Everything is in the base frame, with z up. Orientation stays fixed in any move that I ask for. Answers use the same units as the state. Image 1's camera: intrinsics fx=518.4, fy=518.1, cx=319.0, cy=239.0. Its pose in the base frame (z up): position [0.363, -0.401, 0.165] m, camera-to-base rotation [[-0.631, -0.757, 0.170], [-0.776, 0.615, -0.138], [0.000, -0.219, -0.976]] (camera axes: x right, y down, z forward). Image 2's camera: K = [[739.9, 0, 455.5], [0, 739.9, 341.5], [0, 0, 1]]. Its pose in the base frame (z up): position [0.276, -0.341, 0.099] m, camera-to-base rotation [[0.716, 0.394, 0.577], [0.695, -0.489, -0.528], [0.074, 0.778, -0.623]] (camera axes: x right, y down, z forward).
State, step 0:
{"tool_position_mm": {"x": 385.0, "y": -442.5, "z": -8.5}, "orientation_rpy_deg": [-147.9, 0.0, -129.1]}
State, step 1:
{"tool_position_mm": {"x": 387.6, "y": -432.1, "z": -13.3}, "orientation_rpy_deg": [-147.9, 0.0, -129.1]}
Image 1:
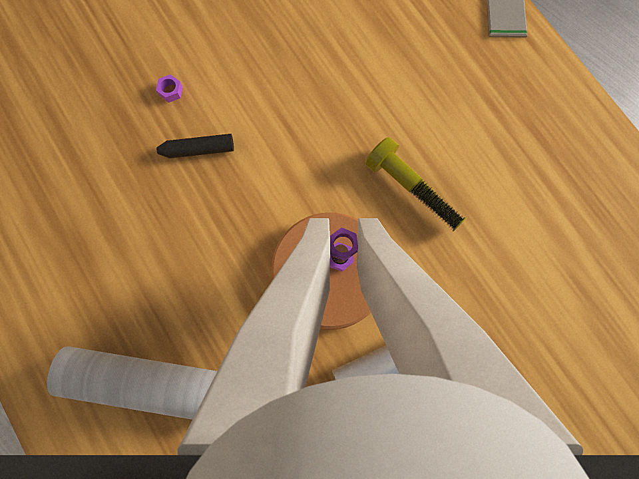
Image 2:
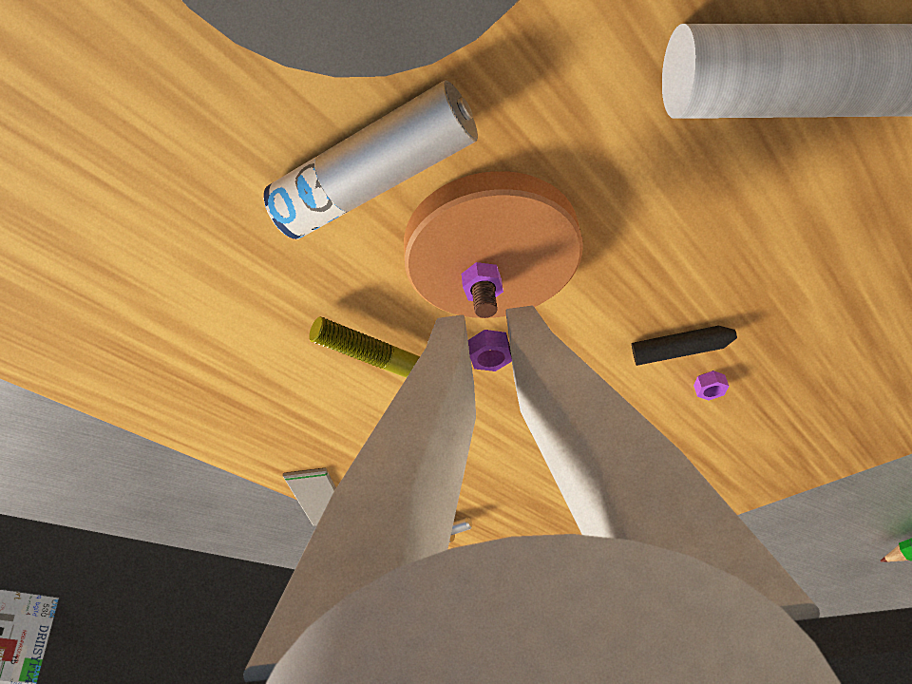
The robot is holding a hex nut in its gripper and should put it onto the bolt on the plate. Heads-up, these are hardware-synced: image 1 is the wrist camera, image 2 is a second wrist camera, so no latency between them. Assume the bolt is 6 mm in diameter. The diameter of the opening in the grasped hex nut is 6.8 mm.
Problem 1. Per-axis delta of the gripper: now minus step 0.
{"x": 2.6, "y": 10.4, "z": -4.8}
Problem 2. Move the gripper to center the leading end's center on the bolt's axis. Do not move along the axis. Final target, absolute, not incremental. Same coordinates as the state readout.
{"x": 387.6, "y": -431.8, "z": -13.3}
